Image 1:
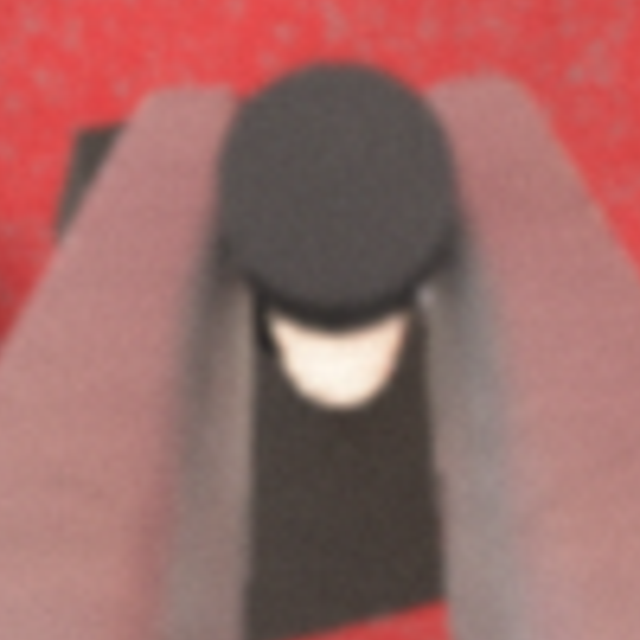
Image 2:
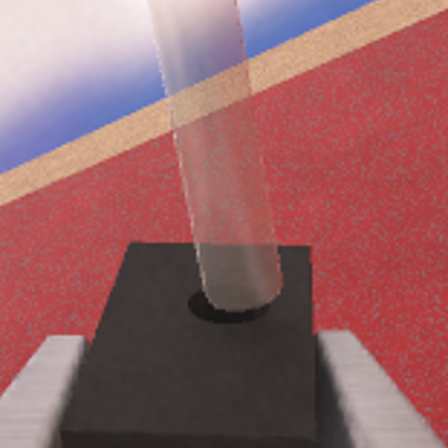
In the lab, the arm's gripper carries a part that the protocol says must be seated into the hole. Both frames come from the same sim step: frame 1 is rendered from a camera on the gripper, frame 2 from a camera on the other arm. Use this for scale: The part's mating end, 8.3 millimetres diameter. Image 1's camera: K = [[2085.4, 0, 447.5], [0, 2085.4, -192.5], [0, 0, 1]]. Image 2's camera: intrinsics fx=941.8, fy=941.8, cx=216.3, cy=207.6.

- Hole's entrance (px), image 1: x=293, y=296
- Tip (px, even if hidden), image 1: x=339, y=345
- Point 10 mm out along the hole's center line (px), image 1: x=313, y=279
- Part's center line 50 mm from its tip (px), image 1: x=337, y=256
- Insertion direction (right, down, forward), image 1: [-0.21, 0.33, 0.92]
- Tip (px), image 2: x=244, y=294
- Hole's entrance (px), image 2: x=228, y=303
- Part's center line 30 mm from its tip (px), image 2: x=193, y=10
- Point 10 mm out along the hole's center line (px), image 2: x=228, y=221
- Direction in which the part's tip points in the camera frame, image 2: [0.17, 0.92, 0.34]
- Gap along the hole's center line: 3.7 mm
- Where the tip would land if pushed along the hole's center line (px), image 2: x=244, y=324
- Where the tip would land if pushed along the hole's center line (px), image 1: x=332, y=350
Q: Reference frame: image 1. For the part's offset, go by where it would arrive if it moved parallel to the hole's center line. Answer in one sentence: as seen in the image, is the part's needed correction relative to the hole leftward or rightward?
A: Its needed correction is leftward.
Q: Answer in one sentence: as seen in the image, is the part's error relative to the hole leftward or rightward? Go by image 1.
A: Its error is rightward.
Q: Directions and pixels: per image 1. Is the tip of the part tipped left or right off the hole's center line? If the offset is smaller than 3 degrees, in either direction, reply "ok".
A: Right
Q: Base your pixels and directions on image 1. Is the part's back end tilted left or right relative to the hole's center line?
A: Left
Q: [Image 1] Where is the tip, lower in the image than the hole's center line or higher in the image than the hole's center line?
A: Lower
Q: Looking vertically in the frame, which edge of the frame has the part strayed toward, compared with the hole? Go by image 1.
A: The bottom edge
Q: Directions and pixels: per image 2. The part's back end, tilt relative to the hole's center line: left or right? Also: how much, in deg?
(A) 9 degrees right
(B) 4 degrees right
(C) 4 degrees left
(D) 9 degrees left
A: D
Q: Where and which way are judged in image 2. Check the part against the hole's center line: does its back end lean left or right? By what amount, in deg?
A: Left, 9 degrees
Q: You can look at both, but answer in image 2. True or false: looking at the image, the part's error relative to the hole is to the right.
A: True
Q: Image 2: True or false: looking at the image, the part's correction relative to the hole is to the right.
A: False
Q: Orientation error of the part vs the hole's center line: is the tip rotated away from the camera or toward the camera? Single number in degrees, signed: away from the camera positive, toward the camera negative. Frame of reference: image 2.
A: -2
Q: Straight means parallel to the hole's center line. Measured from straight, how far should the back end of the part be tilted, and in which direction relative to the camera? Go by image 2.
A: 2°, toward the camera
